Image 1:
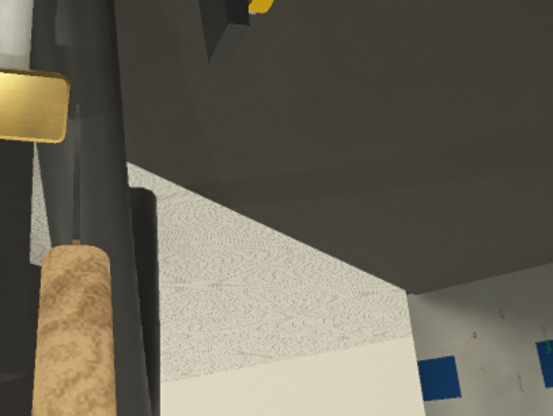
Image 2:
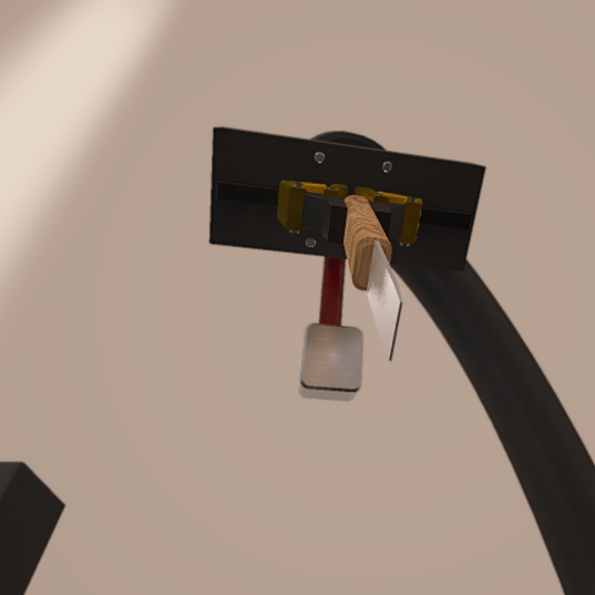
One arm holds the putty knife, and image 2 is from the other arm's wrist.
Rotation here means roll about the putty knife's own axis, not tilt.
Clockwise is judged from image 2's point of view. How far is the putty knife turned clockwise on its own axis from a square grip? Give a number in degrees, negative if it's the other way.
0
